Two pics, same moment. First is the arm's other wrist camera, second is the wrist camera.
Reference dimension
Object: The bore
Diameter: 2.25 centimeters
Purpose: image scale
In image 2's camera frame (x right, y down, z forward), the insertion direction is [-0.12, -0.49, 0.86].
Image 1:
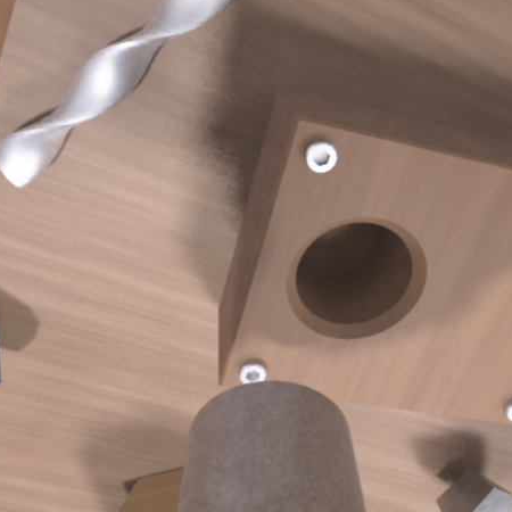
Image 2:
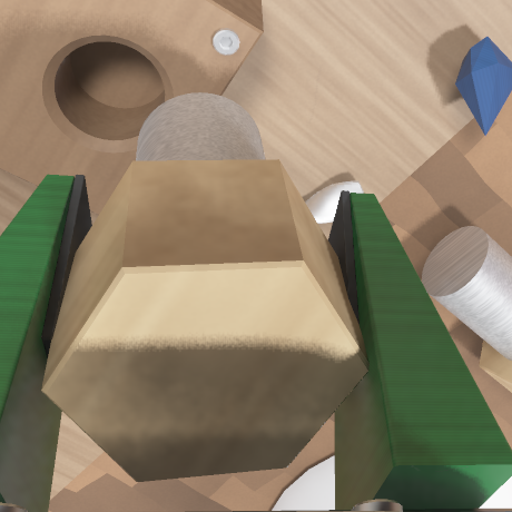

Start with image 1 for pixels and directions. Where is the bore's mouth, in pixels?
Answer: [357, 281]

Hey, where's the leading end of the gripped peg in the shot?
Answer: [269, 442]

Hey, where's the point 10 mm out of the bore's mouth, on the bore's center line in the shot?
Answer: [373, 315]

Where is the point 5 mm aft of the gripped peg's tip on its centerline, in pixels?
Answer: [270, 477]

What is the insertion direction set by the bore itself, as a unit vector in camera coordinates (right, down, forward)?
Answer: [-0.09, -0.37, 0.93]

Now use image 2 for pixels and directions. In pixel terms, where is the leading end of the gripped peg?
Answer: [200, 148]

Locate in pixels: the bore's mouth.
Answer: [108, 96]

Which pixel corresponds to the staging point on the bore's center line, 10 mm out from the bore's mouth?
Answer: [101, 116]

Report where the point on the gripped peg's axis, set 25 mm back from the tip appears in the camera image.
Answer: [205, 224]

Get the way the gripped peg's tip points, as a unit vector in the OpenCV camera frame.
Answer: [-0.19, -0.50, 0.85]

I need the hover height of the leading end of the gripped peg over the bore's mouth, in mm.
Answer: 26.5

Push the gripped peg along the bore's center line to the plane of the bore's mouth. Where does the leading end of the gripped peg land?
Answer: [206, 91]

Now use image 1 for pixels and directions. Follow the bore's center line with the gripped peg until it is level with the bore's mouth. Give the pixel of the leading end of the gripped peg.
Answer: [255, 318]

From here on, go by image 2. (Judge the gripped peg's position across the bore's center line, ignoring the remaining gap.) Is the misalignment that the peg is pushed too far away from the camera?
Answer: No

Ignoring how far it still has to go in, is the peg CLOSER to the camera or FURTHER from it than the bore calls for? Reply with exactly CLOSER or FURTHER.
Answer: CLOSER

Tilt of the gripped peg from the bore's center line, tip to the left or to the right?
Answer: left
